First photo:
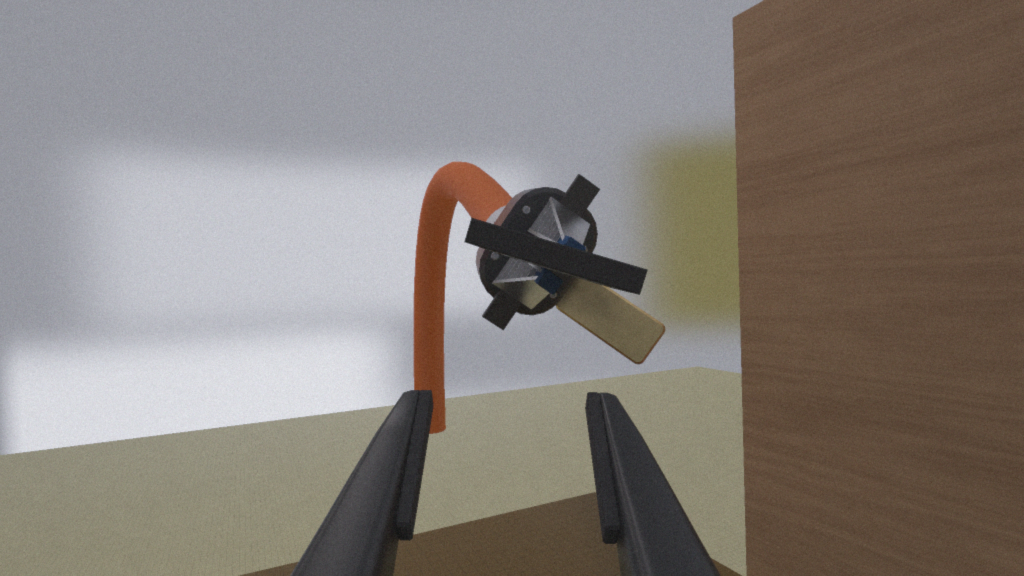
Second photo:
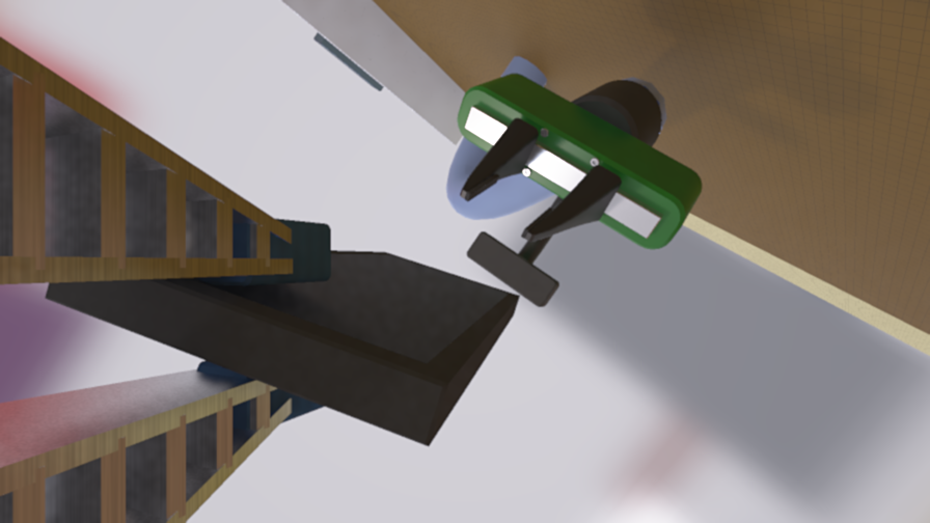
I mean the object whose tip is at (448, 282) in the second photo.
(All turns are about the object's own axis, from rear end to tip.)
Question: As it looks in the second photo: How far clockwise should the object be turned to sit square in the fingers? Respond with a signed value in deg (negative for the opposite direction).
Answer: -17
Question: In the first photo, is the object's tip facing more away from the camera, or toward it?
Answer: Toward
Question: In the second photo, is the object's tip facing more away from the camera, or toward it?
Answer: Away
